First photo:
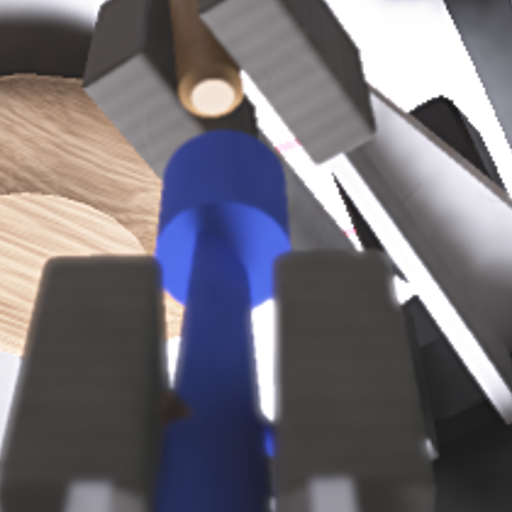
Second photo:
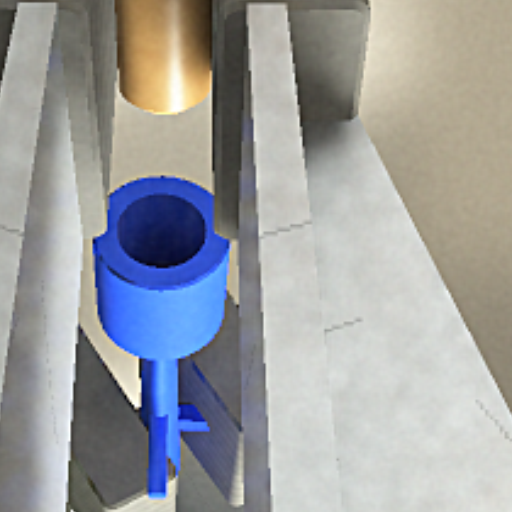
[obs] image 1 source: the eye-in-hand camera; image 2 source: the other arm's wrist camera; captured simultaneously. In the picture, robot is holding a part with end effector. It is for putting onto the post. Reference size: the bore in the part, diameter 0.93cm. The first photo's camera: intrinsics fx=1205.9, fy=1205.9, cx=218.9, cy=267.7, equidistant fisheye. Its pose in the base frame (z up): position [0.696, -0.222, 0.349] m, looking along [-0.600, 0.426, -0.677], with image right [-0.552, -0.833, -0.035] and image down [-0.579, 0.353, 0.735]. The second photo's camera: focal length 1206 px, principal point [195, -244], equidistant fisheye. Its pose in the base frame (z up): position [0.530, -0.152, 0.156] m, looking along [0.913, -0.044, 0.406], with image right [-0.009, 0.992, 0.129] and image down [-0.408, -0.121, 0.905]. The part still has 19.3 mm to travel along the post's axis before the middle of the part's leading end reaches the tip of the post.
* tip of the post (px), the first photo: [212, 97]
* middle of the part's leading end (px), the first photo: [224, 184]
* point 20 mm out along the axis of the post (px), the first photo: [227, 198]
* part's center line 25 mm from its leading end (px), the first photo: [222, 308]
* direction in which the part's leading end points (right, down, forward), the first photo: [0.01, -0.55, 0.84]
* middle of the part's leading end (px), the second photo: [161, 230]
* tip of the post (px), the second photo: [165, 95]
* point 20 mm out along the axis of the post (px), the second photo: [168, 245]
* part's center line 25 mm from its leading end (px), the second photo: [160, 339]
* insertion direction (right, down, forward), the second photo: [0.00, -0.92, -0.38]
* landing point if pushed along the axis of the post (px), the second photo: [158, 85]
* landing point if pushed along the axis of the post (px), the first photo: [210, 86]
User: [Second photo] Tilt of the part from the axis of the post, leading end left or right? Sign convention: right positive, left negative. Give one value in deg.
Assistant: 1
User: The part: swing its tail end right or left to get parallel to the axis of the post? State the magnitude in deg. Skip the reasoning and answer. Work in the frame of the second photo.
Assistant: right, 1 degree
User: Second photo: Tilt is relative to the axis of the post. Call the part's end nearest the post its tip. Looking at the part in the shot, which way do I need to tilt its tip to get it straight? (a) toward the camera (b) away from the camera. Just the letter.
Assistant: b
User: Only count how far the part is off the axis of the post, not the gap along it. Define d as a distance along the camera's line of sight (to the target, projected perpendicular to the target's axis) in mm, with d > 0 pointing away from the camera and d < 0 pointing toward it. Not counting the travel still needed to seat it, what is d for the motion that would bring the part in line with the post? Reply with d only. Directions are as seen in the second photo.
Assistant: -1.6
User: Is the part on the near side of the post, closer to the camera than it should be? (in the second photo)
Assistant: No
